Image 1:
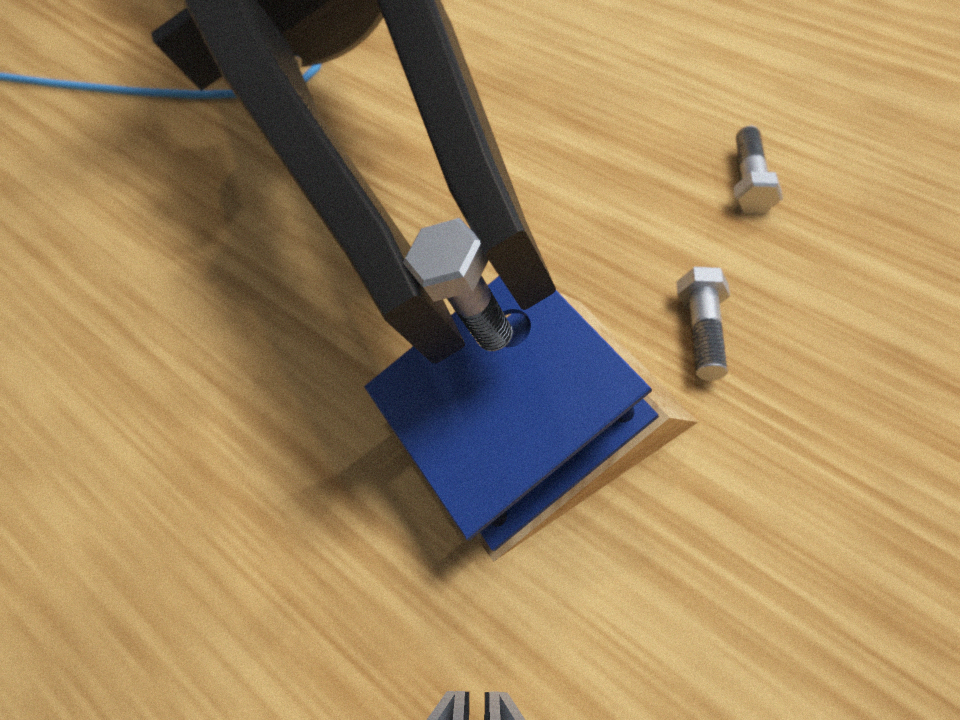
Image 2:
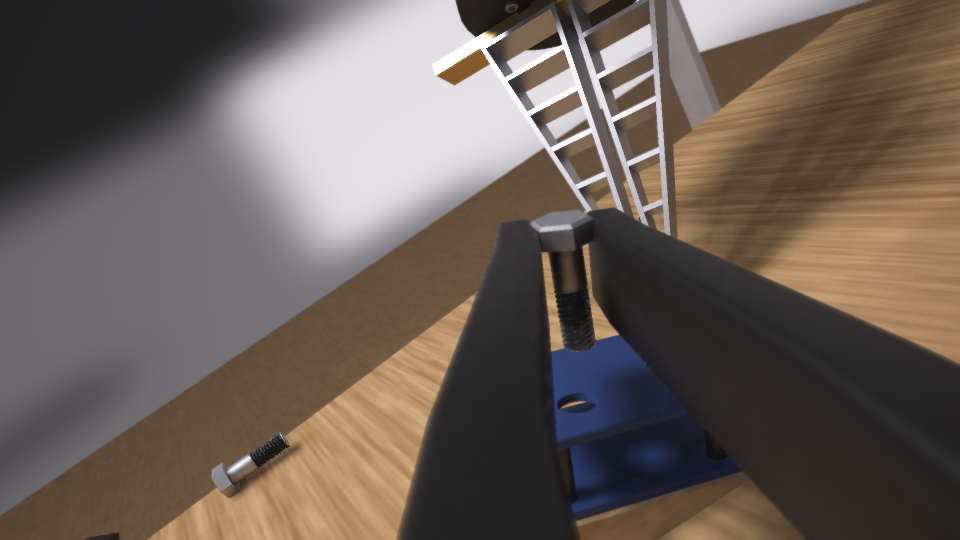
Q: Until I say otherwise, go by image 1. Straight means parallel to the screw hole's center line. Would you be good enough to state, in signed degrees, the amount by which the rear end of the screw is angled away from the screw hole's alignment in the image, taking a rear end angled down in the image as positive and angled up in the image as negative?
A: -4°
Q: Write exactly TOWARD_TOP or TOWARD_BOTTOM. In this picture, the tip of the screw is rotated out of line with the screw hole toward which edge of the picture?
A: TOWARD_BOTTOM
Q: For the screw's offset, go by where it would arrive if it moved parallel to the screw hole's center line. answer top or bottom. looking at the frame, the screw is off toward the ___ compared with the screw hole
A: bottom
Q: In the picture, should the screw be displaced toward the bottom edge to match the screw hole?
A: No
